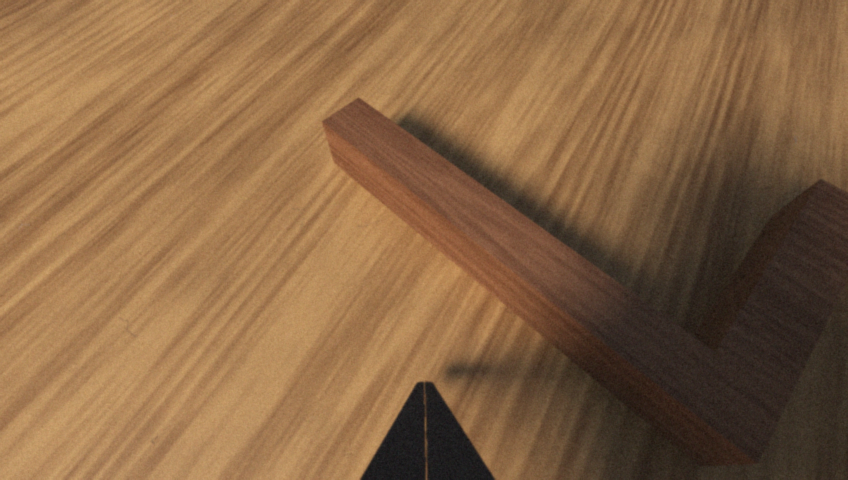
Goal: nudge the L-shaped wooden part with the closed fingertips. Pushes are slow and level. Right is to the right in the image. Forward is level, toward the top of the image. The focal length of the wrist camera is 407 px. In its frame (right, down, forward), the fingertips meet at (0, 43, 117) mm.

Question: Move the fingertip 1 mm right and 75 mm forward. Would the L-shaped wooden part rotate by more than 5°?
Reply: Yes

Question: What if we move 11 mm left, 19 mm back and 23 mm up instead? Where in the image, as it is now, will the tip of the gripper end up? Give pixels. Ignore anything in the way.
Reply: (371, 461)
